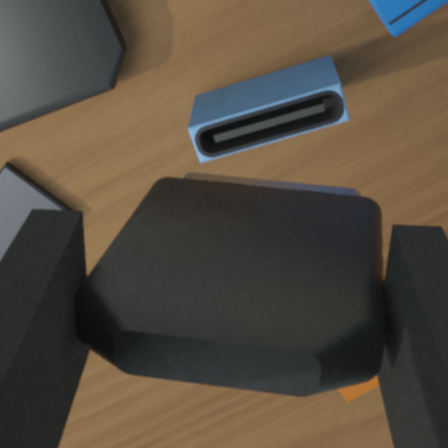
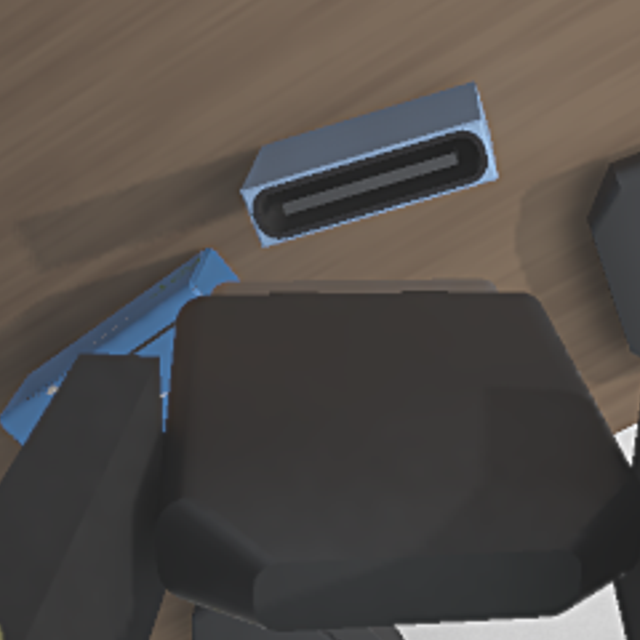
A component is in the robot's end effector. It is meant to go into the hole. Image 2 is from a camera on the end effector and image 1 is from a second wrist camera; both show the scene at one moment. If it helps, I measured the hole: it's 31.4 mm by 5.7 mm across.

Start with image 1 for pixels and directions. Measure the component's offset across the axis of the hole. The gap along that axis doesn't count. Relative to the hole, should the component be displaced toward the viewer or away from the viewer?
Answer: Away from the viewer

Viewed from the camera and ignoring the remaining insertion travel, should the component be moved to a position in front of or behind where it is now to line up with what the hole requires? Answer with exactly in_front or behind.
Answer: behind

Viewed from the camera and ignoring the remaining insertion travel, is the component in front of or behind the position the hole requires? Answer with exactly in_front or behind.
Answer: in_front

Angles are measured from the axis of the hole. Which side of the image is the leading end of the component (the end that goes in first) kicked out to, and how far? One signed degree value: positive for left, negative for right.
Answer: -8°

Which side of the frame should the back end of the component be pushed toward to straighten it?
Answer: Right

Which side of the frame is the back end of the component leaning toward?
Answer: Left

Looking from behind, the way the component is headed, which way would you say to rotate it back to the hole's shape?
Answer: Counterclockwise.

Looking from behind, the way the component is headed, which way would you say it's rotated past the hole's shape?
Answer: Clockwise.

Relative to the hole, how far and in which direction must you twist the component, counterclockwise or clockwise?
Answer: Twist it 20° counterclockwise.

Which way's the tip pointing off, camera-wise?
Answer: Away from the camera.
